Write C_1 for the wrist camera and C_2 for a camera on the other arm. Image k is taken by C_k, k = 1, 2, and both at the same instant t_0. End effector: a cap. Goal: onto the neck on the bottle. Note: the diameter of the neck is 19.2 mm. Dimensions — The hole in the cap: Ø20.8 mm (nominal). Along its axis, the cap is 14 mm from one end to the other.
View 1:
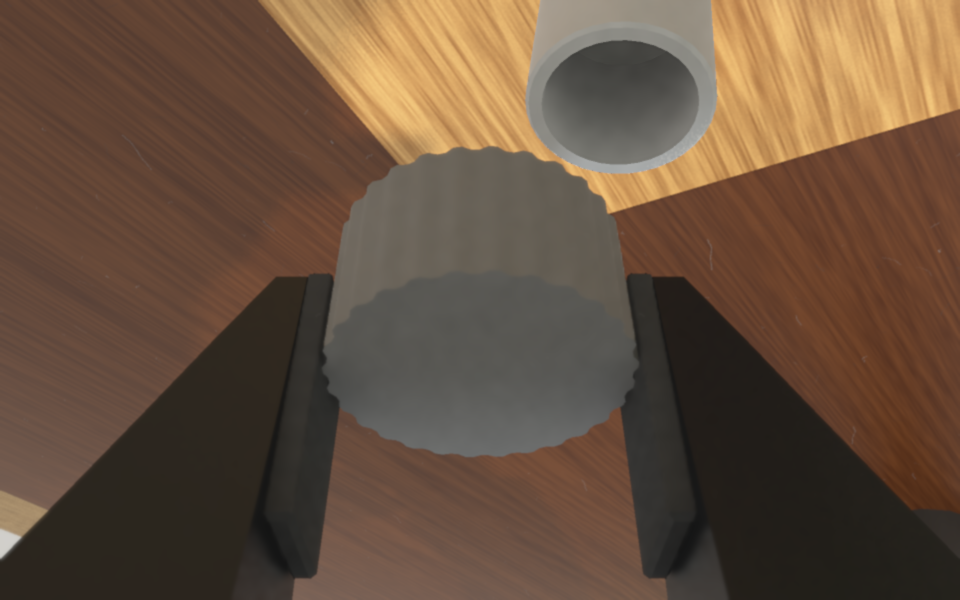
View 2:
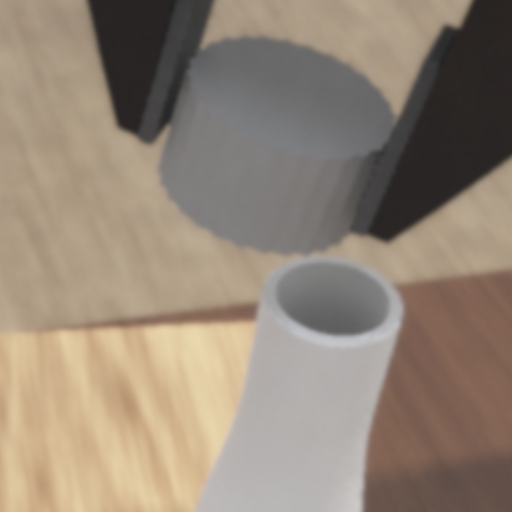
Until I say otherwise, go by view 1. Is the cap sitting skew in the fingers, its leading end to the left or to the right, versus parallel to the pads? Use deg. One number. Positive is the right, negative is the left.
0
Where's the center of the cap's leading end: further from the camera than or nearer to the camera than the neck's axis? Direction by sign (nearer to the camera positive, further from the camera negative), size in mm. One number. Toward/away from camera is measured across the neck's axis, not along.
-5.4
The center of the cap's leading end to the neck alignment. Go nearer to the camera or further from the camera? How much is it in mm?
Nearer, 5.4 mm
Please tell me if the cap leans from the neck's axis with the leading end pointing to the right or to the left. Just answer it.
Left
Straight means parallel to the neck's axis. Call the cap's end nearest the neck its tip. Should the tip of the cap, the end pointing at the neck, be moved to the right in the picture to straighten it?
Yes
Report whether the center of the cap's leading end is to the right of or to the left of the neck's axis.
Left
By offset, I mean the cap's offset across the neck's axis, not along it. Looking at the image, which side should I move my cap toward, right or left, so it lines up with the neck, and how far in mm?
Right, 11.8 mm
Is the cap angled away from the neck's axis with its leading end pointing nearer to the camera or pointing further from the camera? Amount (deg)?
Further, 4 degrees
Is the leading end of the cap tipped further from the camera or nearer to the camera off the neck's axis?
Further
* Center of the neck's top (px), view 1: [618, 107]
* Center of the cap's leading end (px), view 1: [480, 256]
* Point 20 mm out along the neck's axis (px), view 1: [611, 256]
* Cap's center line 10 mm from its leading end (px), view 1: [480, 339]
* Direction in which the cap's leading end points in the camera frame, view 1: [0.00, -0.75, 0.66]
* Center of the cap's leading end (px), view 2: [257, 190]
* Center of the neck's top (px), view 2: [332, 298]
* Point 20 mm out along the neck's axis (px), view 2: [363, 175]
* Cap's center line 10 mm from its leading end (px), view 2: [282, 123]
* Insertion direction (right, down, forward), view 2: [-0.05, 0.68, 0.73]
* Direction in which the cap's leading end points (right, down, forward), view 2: [-0.20, 0.67, 0.71]
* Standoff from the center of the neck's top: 17.1 mm
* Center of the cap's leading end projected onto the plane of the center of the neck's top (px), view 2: [238, 293]
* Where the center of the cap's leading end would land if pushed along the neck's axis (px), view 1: [501, 136]
